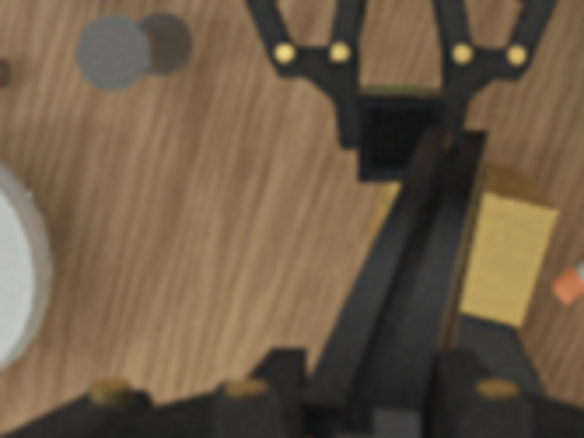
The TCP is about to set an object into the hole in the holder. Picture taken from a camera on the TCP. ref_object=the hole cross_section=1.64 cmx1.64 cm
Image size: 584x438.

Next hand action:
Tilt the object's back end 10° to the right and 9° toward the top of the picture, pivoting on its tip. Move the object 13.7 mm to the left and 2.5 mm toward the top of the picture. Then guide it straight in.
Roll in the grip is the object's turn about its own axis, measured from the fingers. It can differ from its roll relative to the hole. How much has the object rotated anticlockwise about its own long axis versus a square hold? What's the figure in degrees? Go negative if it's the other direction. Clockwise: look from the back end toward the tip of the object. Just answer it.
1
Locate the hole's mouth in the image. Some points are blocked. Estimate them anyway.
(401, 139)
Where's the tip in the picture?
(456, 157)
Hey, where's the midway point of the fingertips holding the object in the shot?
(370, 410)
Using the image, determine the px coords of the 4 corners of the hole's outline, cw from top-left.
(369, 108), (432, 109), (431, 170), (369, 170)
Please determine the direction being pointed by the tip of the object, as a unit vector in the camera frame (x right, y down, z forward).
[0.20, -0.49, 0.85]
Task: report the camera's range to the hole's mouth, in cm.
23.0 cm
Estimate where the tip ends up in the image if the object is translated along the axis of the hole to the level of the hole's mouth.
(453, 150)
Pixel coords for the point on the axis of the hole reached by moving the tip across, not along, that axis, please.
(402, 146)
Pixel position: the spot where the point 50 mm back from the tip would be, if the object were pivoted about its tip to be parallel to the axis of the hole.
(476, 196)
